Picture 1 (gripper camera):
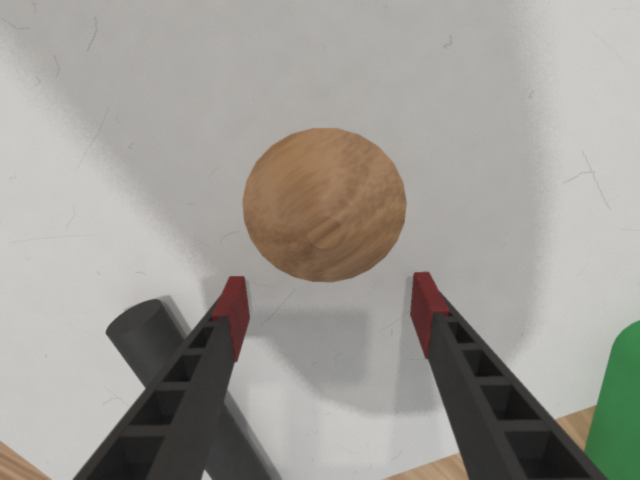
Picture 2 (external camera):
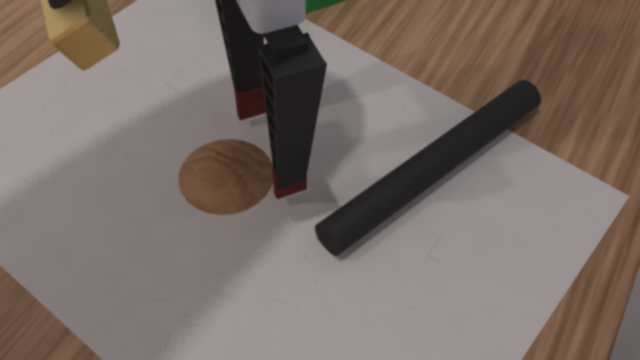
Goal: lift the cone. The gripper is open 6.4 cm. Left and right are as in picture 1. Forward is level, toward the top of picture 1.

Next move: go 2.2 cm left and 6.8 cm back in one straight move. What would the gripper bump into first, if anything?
The plastic rod
